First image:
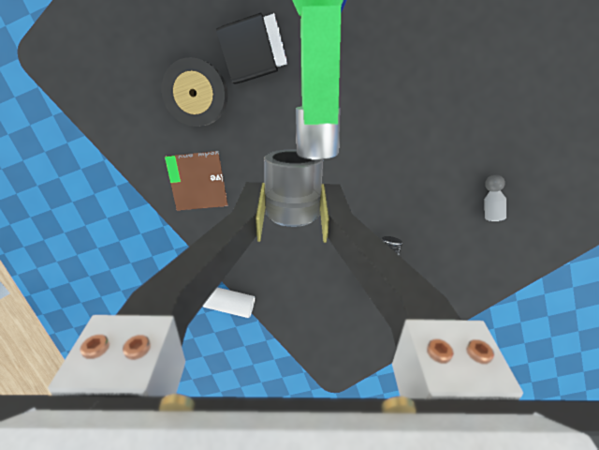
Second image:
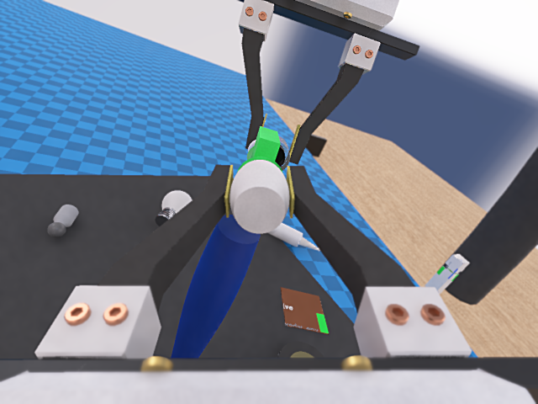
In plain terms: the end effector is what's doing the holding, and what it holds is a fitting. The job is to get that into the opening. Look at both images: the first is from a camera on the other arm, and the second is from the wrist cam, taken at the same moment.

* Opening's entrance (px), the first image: [293, 157]
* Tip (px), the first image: [317, 153]
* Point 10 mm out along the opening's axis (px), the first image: [294, 129]
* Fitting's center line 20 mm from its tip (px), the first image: [317, 94]
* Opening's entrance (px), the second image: [272, 157]
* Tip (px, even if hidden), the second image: [260, 151]
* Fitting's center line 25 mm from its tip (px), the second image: [260, 162]
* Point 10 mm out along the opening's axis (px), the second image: [272, 160]
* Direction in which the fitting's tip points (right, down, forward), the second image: [-0.02, -0.40, 0.92]
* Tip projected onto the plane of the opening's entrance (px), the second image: [260, 150]
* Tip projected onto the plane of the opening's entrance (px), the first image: [317, 159]

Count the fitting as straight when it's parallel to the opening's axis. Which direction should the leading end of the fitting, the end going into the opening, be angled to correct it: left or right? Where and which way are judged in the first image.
left

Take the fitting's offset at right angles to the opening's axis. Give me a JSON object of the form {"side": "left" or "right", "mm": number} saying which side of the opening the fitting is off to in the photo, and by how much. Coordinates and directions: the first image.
{"side": "right", "mm": 8.6}

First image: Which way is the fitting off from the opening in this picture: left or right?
right

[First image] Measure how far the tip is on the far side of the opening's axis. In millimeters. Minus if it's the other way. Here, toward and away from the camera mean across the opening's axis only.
-1.5

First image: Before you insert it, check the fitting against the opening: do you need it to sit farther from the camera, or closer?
Farther

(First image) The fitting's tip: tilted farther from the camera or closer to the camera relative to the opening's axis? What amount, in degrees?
3° closer

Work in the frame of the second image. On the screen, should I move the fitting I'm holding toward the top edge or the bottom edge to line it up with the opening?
bottom

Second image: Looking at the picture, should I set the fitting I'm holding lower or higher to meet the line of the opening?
lower
